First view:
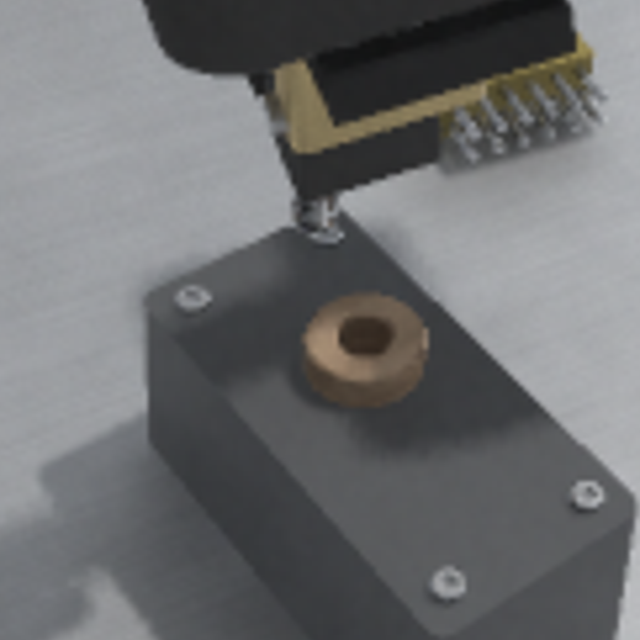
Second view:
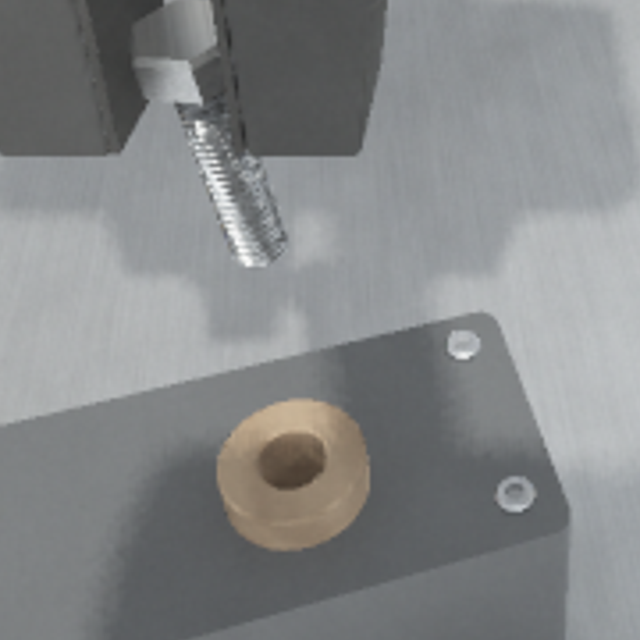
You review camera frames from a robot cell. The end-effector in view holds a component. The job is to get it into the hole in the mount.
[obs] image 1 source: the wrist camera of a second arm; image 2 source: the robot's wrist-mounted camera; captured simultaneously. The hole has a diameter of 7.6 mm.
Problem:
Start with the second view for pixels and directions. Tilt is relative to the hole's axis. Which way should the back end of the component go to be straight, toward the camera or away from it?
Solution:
Away from the camera, by 2°.
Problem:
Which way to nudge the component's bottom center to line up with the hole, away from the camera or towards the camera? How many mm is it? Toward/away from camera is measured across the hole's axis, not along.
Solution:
towards, 8 mm
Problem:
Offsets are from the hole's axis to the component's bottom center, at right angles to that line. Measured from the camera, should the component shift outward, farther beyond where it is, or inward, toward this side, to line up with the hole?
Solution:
Inward
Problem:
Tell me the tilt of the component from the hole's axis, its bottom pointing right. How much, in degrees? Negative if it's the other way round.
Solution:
5
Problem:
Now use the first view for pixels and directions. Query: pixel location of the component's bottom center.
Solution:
(313, 218)
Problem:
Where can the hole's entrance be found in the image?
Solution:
(365, 334)
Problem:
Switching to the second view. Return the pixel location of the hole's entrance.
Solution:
(291, 457)
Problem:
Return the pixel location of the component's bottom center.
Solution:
(260, 247)
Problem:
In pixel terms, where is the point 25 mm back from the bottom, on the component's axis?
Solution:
(194, 61)
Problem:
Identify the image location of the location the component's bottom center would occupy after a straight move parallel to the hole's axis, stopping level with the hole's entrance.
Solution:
(292, 396)
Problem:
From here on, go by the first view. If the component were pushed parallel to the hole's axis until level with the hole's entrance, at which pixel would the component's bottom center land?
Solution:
(309, 355)
